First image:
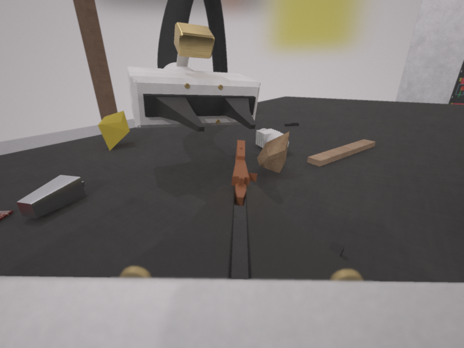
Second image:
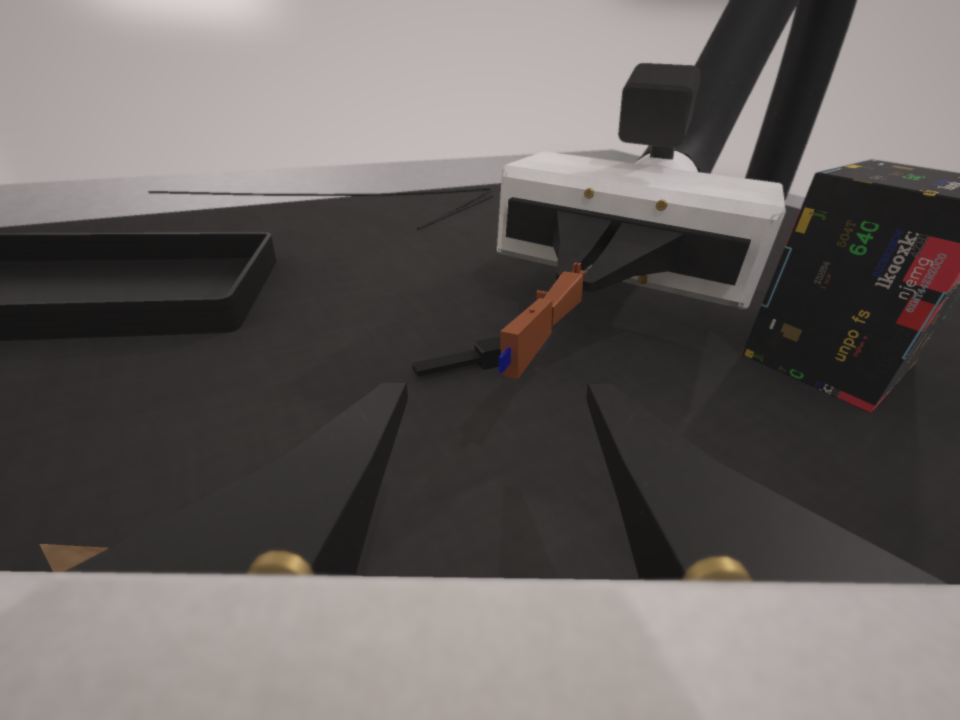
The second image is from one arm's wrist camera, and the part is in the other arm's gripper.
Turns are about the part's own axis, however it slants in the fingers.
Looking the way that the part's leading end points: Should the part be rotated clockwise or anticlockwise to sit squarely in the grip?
anticlockwise
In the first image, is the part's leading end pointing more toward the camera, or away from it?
away
